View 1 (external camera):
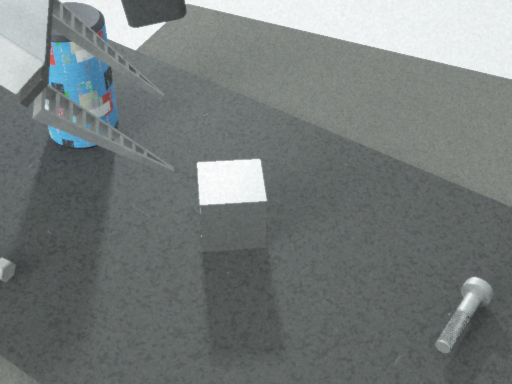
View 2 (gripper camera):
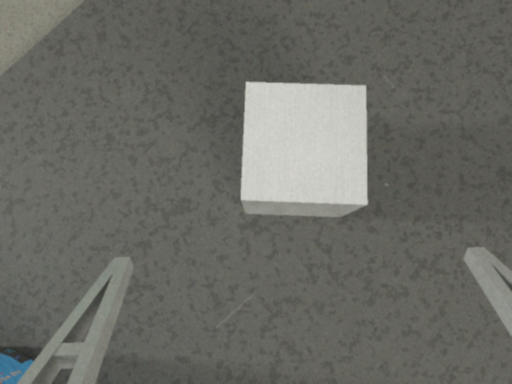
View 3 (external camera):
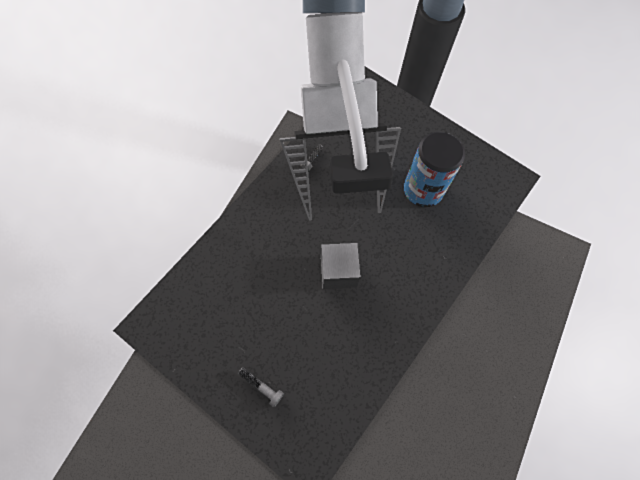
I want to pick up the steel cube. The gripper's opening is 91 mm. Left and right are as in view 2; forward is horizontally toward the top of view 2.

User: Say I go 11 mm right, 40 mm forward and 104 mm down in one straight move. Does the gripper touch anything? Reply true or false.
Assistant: true
